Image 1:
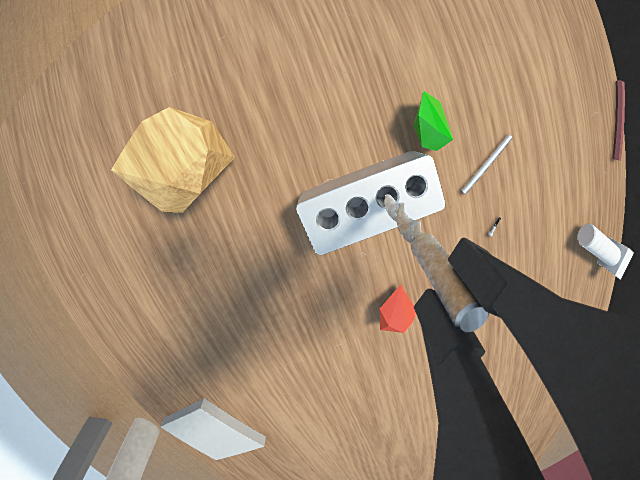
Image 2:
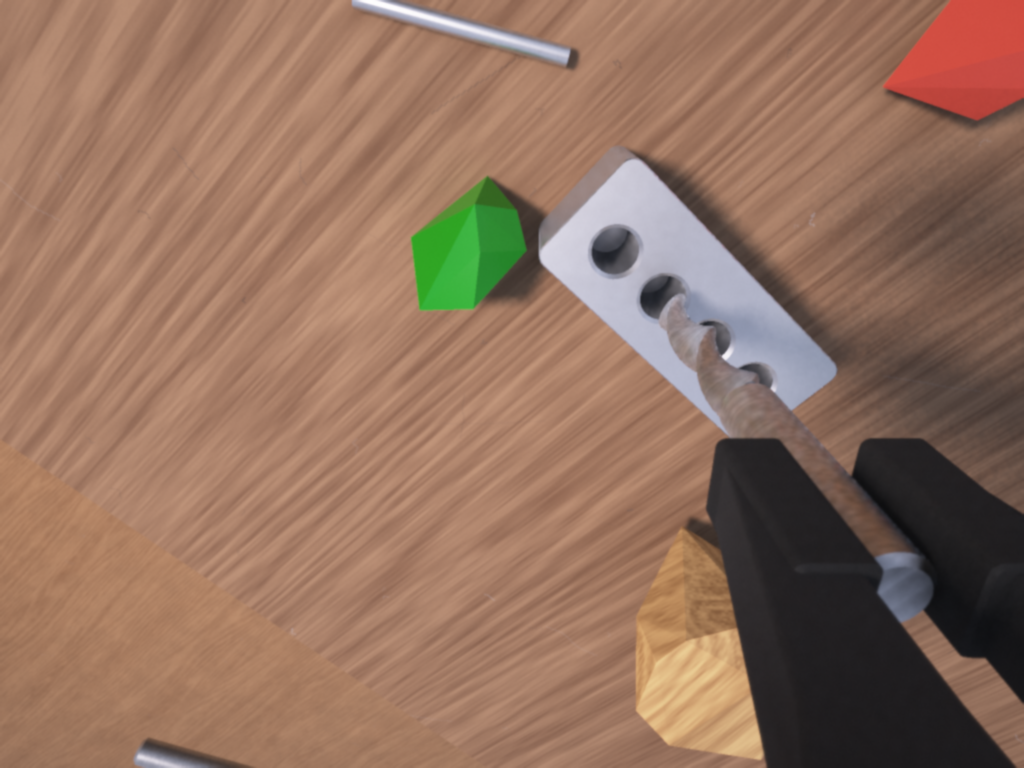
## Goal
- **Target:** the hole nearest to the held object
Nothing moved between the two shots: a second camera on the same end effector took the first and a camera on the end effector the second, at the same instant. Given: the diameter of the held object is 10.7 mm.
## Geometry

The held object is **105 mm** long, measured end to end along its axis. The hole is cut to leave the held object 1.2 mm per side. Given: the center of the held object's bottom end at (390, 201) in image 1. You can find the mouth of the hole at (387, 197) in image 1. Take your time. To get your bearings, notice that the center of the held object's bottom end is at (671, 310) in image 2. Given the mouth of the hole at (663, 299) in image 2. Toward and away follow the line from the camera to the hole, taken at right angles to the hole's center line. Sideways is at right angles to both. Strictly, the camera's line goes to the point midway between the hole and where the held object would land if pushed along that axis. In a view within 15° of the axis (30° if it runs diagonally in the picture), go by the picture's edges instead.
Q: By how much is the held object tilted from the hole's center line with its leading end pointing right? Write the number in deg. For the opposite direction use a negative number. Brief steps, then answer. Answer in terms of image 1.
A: Leading end at (390, 201)
50 mm back along its center line: (417, 236)
If it were straight, that would be at (416, 231)
The difference has a component of 1.2 px right
At about 2.21 px/mm, that's 1.2 / 2.21 = 0.5 mm
Its back end leans asin(0.5 / 50) = 1° that way, so its leading end points left
=> -1

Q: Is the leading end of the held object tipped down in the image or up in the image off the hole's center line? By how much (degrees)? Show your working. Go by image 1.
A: Leading end at (390, 201)
50 mm back along its center line: (417, 236)
If it were straight, that would be at (416, 231)
The difference has a component of 5.4 px down in the image
At about 2.24 px/mm, that's 5.4 / 2.24 = 2.4 mm
Its back end leans asin(2.4 / 50) = 3° that way, so its leading end points up in the image
=> up, 3°

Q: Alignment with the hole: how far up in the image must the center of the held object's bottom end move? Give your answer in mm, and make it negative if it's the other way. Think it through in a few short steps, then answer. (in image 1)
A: Leading end at (390, 201), hole at (387, 197)
Gap along the axis ≈ 9.9 mm
Pushed straight in, it lands at (387, 197)
Its miss has a component of 0.6 px down in the image
Scale that way ≈ 1.59 px/mm
Offset = 0.6 / 1.59 = 0.4 mm
=> +0.4

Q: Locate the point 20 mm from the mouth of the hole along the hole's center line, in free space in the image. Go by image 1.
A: (395, 205)

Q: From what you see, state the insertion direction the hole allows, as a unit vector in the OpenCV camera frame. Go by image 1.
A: [0.01, -0.37, 0.93]

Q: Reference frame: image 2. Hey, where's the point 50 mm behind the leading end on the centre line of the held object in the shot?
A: (732, 389)

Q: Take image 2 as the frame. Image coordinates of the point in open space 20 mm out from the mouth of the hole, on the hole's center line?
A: (678, 324)

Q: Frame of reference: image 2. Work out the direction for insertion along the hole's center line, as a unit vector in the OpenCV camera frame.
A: [0.04, -0.44, 0.90]

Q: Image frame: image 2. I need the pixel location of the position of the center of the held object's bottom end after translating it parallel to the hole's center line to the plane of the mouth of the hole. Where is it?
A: (665, 299)
